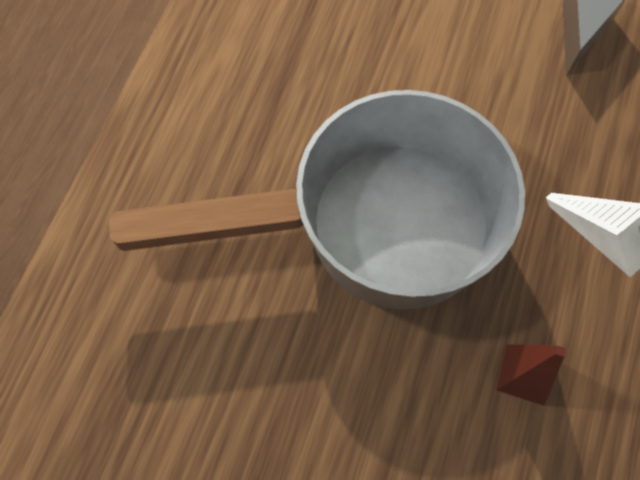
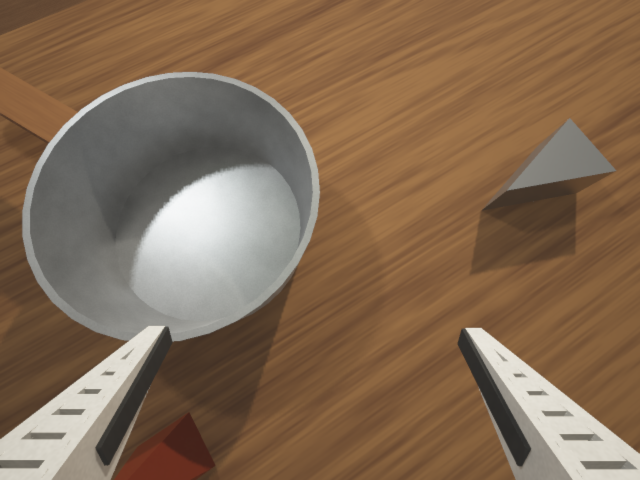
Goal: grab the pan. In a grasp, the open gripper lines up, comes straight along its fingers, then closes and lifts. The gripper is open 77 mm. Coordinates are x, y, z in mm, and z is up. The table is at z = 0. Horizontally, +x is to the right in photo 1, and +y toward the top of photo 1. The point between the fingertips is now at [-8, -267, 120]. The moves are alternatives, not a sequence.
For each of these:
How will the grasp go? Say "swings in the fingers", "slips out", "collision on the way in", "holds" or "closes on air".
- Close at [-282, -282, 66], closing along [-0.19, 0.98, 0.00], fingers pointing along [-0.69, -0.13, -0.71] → closes on air
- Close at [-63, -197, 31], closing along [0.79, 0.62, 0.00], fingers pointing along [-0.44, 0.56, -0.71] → swings in the fingers
